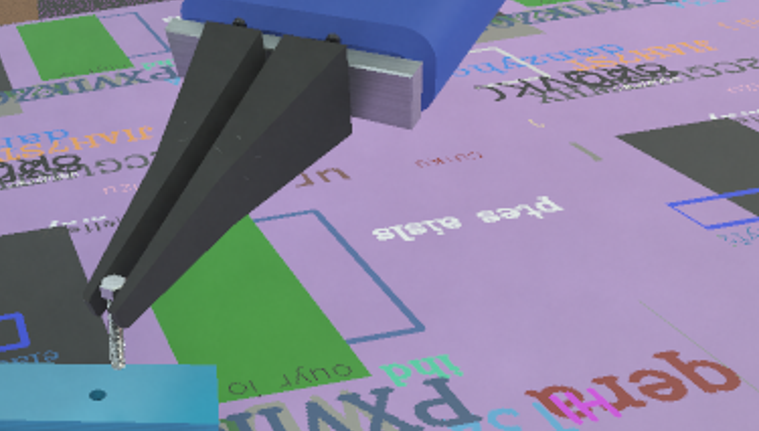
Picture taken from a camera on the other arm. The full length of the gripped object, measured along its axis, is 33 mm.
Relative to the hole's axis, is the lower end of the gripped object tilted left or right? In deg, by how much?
2 degrees right
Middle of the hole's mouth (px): (97,395)
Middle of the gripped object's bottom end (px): (118,365)
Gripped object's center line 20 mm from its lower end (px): (115,317)
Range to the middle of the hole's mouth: 27.2 cm
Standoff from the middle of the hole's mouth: 12 mm
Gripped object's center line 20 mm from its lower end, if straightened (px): (117,316)
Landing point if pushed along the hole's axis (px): (118,393)
